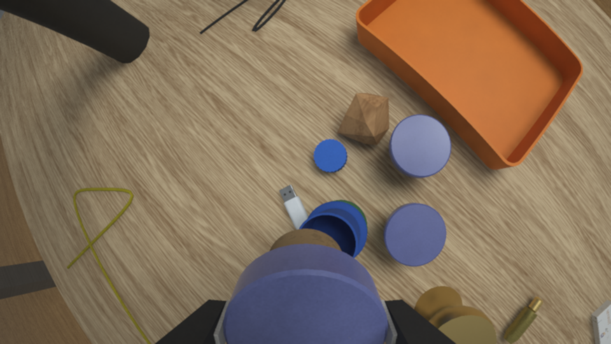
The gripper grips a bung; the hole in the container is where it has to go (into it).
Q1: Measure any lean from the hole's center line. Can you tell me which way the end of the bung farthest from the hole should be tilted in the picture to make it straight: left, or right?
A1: Left

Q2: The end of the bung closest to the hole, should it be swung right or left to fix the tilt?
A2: It should be swung right.

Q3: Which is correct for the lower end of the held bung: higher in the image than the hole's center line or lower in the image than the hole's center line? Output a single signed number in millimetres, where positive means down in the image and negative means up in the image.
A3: -0.5

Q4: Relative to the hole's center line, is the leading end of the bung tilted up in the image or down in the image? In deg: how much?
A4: 16° up

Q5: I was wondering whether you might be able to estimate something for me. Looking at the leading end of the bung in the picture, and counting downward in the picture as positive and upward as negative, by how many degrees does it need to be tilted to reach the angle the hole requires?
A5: +16°

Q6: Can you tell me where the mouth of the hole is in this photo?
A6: (326, 244)

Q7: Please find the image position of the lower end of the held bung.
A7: (305, 263)

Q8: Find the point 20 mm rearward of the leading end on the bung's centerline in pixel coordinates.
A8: (305, 291)

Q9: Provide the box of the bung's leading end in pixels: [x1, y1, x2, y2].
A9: [267, 228, 343, 294]

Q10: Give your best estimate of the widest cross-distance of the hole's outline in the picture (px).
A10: 59

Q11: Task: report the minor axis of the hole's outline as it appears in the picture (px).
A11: 57

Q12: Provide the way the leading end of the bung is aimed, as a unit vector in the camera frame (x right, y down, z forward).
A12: [0.00, -0.20, 0.98]

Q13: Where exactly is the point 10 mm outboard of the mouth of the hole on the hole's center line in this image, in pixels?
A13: (323, 247)

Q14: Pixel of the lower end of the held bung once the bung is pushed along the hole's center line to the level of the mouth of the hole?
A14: (323, 243)
